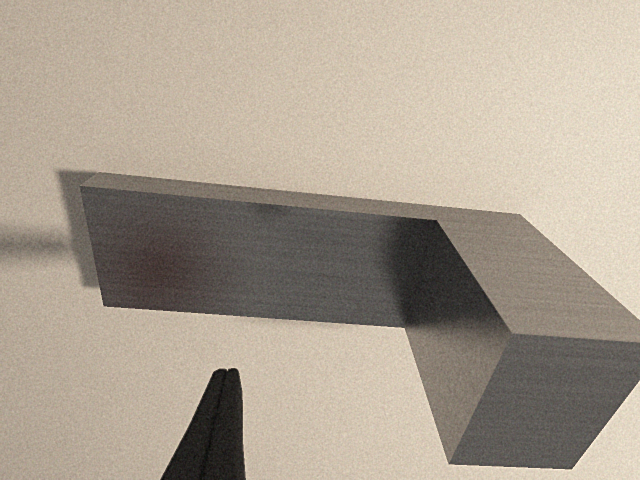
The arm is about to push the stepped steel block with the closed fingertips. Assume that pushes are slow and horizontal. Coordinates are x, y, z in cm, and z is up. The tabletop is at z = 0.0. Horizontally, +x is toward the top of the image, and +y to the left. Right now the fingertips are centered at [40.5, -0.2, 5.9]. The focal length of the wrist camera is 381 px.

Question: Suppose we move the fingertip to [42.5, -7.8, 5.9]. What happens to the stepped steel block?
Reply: It slides, and turns clockwise by about 15° (seen from above).

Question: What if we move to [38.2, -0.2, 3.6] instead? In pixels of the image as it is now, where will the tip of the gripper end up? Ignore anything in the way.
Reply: [251, 370]

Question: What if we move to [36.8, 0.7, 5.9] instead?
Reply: [212, 474]
